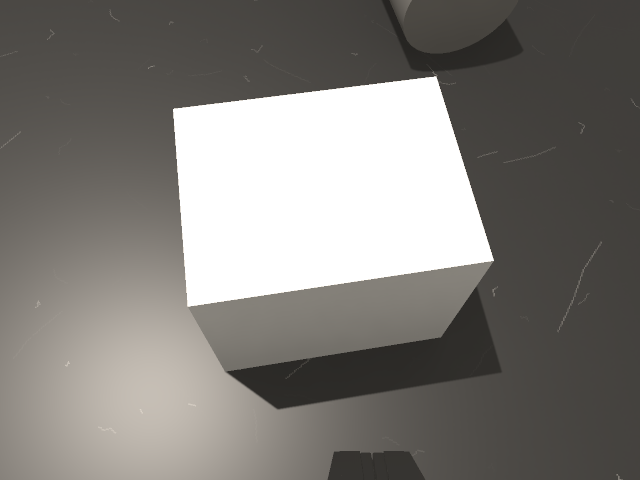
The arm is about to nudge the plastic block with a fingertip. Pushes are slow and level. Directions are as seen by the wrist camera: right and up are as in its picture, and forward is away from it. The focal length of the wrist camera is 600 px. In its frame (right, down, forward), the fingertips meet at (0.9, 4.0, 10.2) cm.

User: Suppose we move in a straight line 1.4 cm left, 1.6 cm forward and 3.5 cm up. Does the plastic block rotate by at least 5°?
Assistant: Yes.

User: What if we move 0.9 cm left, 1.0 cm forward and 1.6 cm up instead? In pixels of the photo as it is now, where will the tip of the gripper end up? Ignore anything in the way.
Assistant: (318, 368)

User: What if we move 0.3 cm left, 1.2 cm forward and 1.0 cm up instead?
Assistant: (348, 400)
